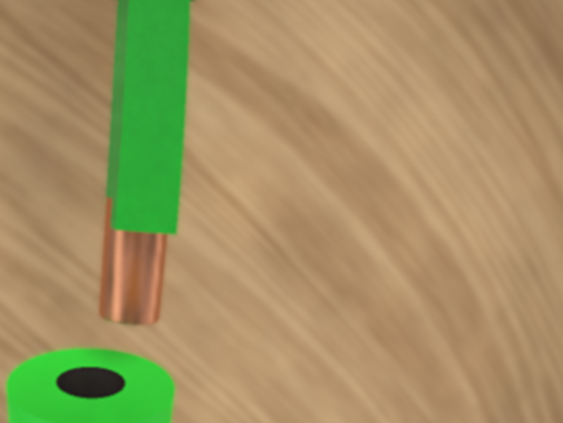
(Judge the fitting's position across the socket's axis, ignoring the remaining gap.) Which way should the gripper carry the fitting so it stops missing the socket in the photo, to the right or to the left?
It should carry it to the left.
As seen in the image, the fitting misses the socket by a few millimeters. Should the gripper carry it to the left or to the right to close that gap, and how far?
To the left, 4 mm
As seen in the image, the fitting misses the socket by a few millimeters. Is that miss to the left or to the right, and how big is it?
To the right, 4 mm
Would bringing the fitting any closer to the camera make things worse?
No
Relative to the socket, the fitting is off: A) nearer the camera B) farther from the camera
B
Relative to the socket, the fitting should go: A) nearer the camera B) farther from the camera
A
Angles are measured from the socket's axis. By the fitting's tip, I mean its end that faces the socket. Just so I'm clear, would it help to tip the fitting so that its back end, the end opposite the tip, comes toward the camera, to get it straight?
Yes
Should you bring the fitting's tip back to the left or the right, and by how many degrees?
The right, 2.2°
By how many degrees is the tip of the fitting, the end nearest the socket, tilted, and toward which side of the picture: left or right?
2.2° to the left
